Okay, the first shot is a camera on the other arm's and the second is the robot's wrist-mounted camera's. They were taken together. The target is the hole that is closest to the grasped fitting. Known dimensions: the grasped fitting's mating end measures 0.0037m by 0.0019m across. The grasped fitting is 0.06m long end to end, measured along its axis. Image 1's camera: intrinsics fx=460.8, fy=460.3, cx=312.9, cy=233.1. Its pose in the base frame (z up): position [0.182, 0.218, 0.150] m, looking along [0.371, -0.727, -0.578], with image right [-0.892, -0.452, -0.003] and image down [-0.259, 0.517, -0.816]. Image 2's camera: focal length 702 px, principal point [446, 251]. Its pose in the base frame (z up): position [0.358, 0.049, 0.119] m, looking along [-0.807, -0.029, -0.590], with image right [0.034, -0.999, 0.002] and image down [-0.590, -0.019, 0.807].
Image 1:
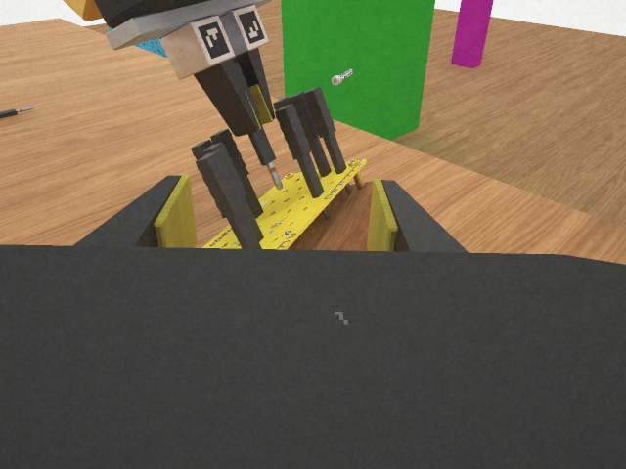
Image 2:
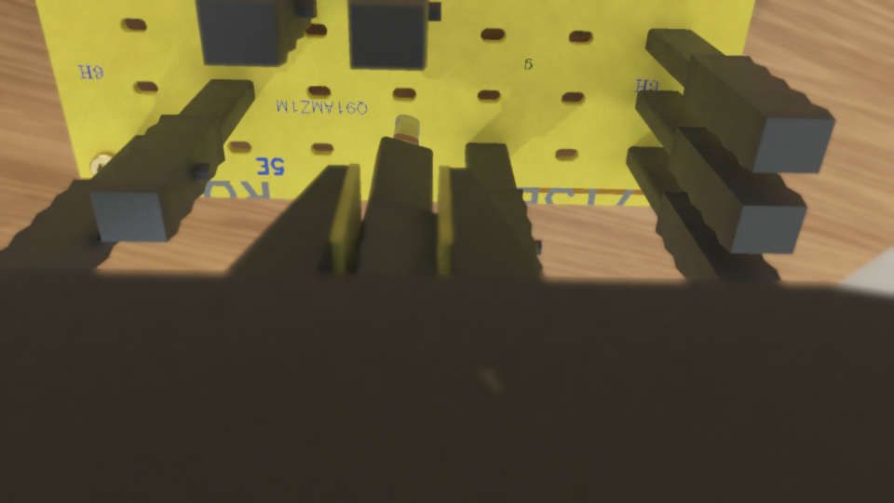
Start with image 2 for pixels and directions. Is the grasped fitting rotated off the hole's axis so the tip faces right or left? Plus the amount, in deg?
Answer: 0.0°
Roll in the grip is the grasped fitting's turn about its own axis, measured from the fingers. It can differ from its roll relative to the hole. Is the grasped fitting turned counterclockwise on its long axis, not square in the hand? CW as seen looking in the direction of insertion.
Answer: No
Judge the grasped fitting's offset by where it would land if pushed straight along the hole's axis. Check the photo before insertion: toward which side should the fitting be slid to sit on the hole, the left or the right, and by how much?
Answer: The left, 1.0 mm
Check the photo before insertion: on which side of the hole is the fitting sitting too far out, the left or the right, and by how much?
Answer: The right, 1.0 mm
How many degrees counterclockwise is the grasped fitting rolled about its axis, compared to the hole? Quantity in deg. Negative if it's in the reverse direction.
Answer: -15.3
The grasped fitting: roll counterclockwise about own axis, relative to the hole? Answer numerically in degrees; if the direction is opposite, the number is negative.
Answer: -15.3
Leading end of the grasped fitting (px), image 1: [280, 189]
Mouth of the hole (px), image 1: [288, 210]
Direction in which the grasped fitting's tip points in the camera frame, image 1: [0.36, 0.85, 0.38]
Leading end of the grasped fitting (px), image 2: [408, 118]
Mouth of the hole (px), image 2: [404, 94]
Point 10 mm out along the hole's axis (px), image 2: [401, 114]
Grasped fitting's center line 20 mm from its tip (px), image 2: [403, 172]
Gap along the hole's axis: 11.6 mm
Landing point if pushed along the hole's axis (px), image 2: [410, 95]
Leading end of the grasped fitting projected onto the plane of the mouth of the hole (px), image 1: [289, 209]
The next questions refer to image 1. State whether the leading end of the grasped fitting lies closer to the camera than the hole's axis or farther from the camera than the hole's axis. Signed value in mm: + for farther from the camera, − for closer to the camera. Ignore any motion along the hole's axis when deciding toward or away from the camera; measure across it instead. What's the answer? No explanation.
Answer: +0.7
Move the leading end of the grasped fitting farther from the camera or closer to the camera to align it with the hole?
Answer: Closer
